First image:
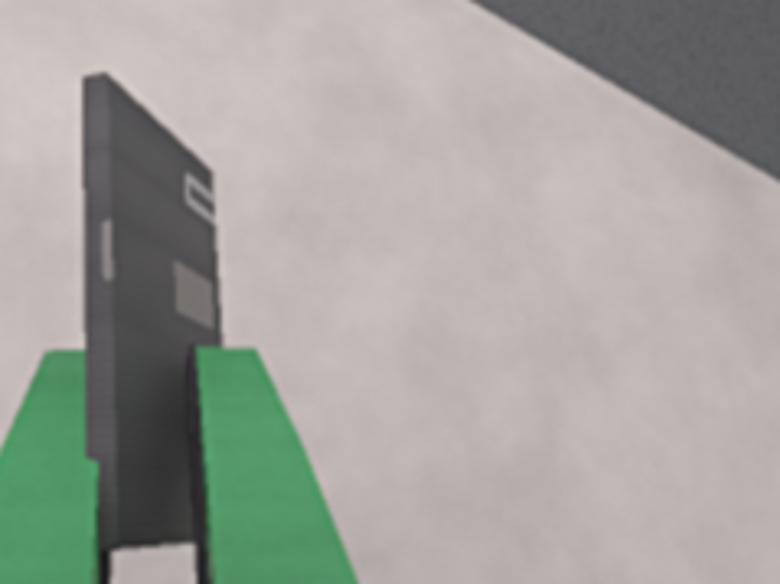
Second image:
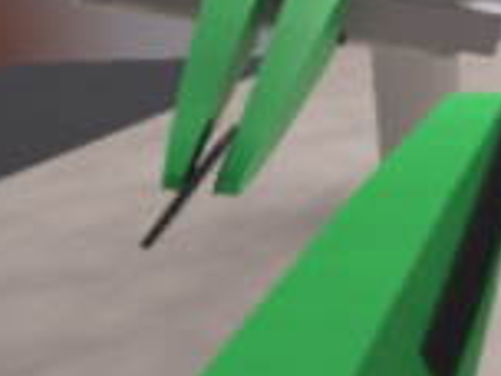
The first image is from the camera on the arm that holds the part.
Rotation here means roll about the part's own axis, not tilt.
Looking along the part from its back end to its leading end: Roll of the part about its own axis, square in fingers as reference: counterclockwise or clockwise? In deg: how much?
counterclockwise, 21°

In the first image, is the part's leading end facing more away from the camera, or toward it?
away
